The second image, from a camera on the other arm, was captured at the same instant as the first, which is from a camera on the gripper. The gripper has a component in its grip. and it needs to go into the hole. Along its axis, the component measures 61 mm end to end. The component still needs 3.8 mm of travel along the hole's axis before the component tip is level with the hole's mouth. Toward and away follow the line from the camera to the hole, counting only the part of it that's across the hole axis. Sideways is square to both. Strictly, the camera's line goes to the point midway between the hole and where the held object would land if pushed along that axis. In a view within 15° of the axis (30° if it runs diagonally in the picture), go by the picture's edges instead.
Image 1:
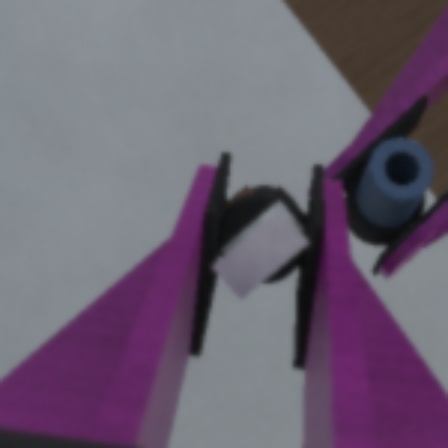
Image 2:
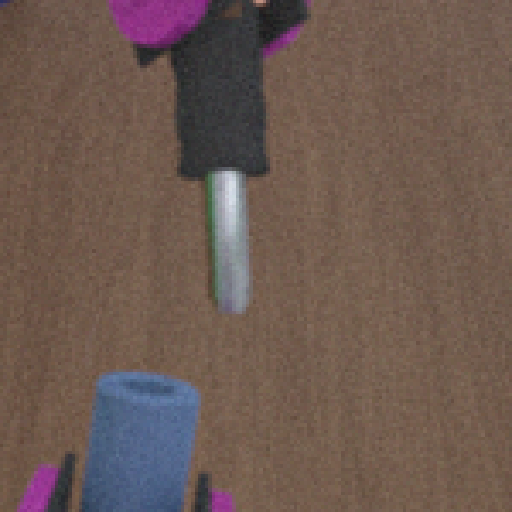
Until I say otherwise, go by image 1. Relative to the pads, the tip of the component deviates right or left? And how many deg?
0°
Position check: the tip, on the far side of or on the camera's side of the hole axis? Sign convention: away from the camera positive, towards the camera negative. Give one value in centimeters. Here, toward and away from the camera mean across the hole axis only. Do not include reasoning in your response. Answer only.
-1.5
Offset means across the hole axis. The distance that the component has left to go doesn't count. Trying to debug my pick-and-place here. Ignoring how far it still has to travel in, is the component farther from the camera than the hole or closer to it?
Closer
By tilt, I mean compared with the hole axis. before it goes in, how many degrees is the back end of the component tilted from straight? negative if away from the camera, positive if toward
+18°
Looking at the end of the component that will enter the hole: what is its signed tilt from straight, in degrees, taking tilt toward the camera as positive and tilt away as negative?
-18°
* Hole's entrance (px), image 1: [401, 168]
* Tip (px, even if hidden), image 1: [265, 217]
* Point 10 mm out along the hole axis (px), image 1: [412, 148]
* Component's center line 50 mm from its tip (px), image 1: [261, 245]
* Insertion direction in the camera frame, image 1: [-0.02, 0.22, 0.98]
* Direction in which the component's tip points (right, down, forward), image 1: [0.03, -0.09, 1.00]
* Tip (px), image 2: [230, 313]
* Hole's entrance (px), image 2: [149, 385]
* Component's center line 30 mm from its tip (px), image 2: [216, 42]
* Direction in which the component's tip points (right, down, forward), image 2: [0.05, 0.99, 0.11]
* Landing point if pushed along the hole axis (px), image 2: [225, 347]
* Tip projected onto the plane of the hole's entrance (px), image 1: [264, 223]
